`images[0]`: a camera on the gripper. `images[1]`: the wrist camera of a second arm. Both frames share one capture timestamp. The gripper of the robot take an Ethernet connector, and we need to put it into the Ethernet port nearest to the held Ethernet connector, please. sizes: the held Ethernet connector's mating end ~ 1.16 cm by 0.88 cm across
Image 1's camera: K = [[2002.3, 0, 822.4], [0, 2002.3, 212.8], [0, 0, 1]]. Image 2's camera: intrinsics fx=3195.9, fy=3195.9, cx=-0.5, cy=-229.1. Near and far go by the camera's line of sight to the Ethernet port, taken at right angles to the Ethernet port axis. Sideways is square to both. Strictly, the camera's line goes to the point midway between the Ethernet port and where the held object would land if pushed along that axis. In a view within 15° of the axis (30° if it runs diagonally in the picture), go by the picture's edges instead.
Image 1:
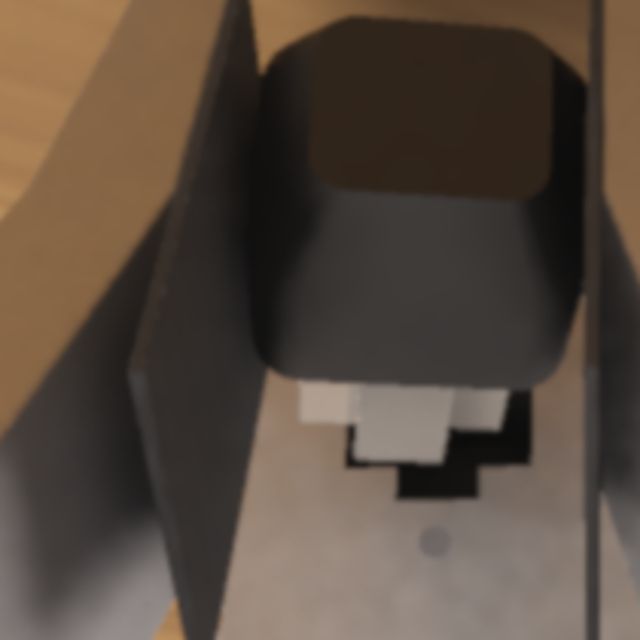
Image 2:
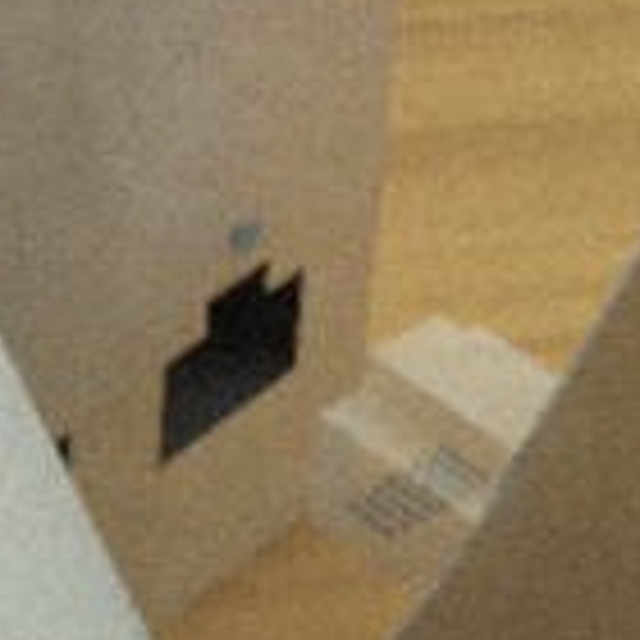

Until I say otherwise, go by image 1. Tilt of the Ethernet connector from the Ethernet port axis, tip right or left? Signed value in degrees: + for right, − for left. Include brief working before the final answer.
Tip at (402, 375)
30 mm back along its center line: (430, 135)
If it were straight, that would be at (343, 134)
The difference has a component of 84.3 px right
At about 21.63 px/mm, that's 84.3 / 21.63 = 3.9 mm
Its rear end leans asin(3.9 / 30) = 7° that way, so its tip points left
Answer: -7
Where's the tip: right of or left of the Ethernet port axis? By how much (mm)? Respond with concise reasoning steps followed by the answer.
Tip at (402, 375), Ethernet port at (440, 417)
Gap along the axis ≈ 9.1 mm
Pushed straight in, it lands at (415, 428)
Its miss has a component of 27.0 px left
Scale that way ≈ 15.87 px/mm
Offset = 27.0 / 15.87 = 1.7 mm
Answer: left, 1.7 mm
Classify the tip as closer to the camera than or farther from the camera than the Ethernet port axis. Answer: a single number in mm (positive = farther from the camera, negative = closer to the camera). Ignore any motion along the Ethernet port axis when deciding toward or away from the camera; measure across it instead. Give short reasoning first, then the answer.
Image 1: tip at (402, 375), Ethernet port at (440, 417)
Image 2: tip at (391, 417), Ethernet port at (232, 366)
Let g be the gap along the axis, d the offset away from image 1's camera, and s the offset to the right in image 1
s ≈ -1.7 mm
In image 1 it looks 3.0 mm out along the axis: 0.37 g + 0.93 d + 0.02 s = 3.0
In image 2 it looks 8.3 mm out along the axis: 0.89 g + 0.39 d - 0.25 s = 8.3
Solving: g = 9.0 mm, d = -0.3 mm
Answer: -0.3
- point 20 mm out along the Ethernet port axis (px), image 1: (413, 288)
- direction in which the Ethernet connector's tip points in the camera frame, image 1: [-0.23, 0.45, 0.86]
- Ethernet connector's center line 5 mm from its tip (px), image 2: (464, 468)
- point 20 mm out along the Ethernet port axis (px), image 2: (553, 544)
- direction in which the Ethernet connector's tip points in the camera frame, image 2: [-0.65, -0.37, 0.67]
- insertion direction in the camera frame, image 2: [-0.74, -0.32, 0.59]
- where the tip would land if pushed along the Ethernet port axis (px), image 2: (251, 341)
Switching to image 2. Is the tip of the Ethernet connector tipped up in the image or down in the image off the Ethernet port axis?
up
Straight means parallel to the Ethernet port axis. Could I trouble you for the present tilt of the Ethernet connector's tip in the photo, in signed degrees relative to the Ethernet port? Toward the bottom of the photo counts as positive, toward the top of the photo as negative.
-5°
